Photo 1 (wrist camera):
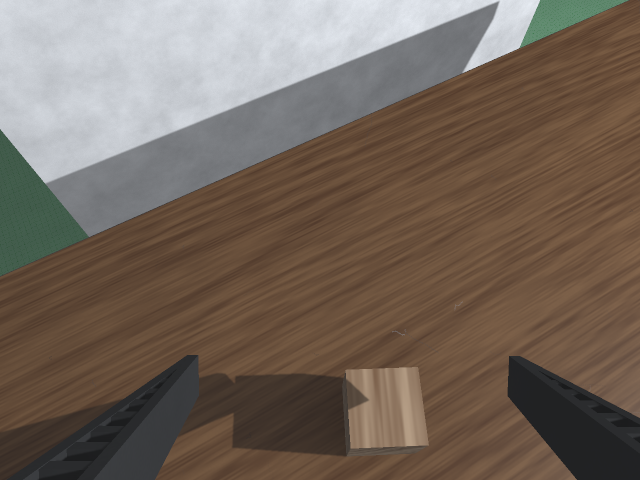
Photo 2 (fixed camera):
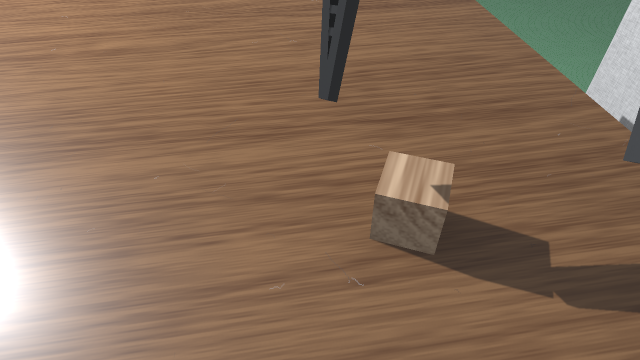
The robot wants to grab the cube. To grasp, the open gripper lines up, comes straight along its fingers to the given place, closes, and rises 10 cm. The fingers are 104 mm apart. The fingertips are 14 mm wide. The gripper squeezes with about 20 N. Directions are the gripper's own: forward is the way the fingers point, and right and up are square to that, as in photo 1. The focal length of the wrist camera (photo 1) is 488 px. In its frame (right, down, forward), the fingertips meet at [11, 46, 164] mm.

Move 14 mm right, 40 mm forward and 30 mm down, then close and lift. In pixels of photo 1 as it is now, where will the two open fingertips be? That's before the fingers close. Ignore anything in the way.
[256, 407] and [501, 407]

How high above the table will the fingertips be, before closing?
12 mm

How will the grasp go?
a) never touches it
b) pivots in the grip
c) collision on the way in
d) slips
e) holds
e

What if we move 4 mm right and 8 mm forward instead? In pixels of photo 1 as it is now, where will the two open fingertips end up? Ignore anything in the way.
[216, 366] and [511, 367]

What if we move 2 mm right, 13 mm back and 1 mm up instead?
[195, 387] and [530, 388]

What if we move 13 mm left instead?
[159, 374] and [469, 375]

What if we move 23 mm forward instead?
[214, 353] and [485, 353]
